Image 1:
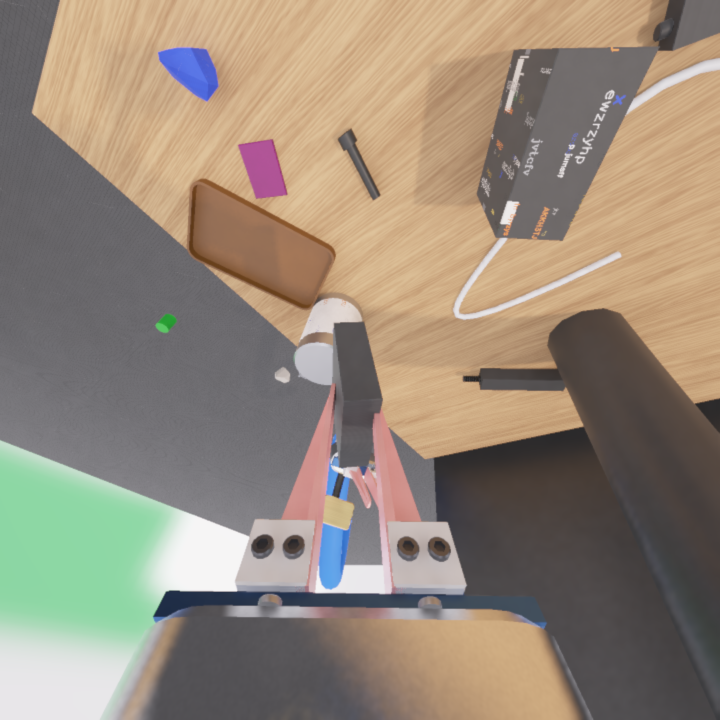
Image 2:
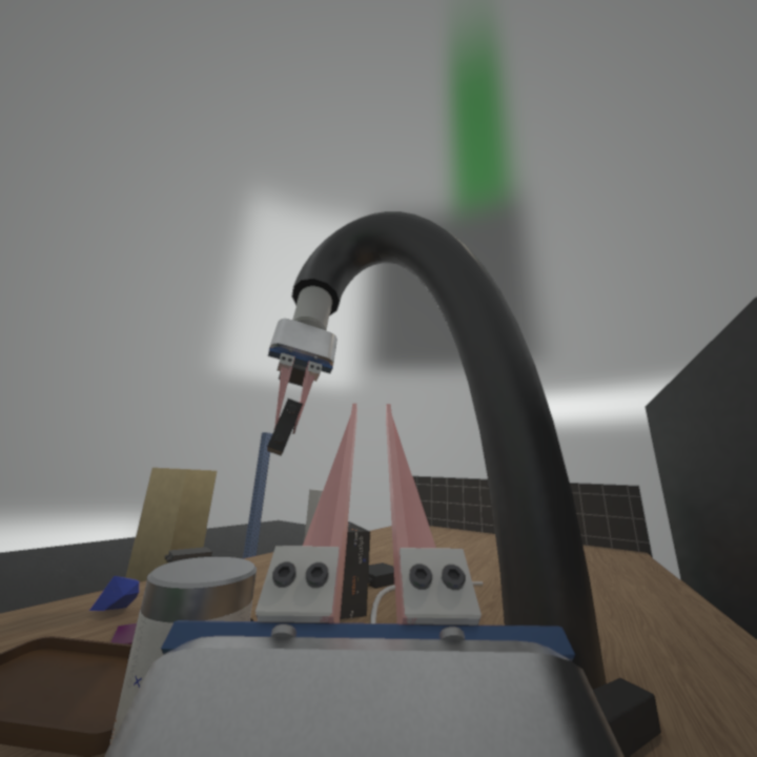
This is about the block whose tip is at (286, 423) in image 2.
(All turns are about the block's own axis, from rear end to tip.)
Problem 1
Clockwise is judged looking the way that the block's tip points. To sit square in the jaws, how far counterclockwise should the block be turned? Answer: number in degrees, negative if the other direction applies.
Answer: -8
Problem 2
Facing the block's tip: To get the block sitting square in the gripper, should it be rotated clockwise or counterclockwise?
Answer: Counterclockwise
